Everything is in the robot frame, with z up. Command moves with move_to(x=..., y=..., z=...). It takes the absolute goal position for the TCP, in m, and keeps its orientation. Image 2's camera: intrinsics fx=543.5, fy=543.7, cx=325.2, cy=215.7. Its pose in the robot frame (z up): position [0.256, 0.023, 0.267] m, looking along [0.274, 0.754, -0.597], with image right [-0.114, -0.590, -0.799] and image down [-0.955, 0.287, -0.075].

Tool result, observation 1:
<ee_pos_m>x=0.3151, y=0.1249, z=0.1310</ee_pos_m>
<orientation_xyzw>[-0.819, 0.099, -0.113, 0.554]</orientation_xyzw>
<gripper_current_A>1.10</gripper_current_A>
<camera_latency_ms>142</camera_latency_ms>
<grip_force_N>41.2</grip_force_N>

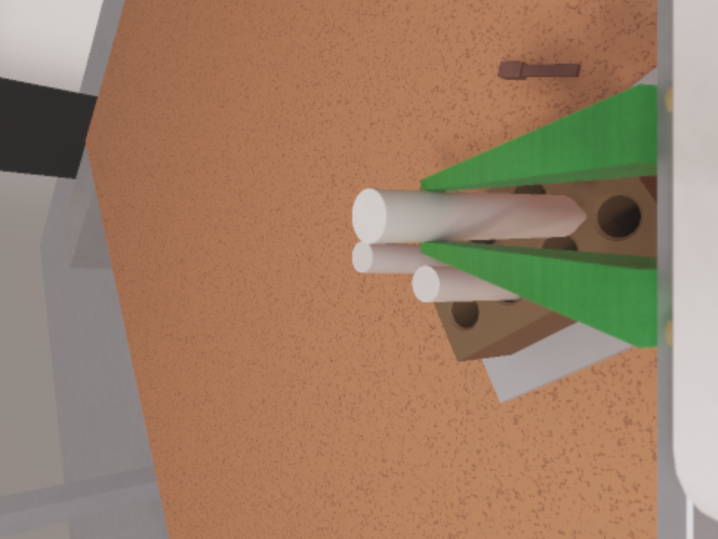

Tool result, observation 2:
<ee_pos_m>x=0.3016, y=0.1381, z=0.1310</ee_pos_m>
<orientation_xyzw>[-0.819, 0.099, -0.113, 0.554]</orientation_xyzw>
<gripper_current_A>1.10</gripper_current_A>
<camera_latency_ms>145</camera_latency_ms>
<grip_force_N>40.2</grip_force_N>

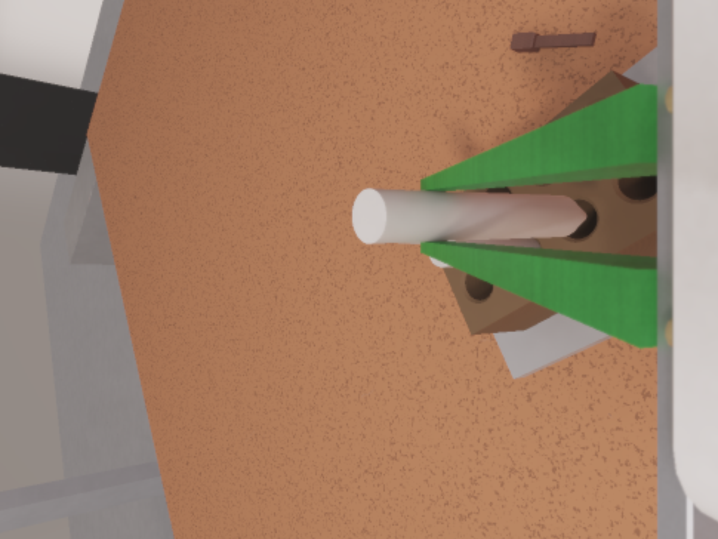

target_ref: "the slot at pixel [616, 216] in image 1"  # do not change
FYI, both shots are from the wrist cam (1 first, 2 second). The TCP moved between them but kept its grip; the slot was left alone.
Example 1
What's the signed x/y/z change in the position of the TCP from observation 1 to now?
x=-0.0135, y=0.0132, z=0.0000

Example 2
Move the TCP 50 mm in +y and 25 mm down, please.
move_to(x=0.3016, y=0.1881, z=0.1060)
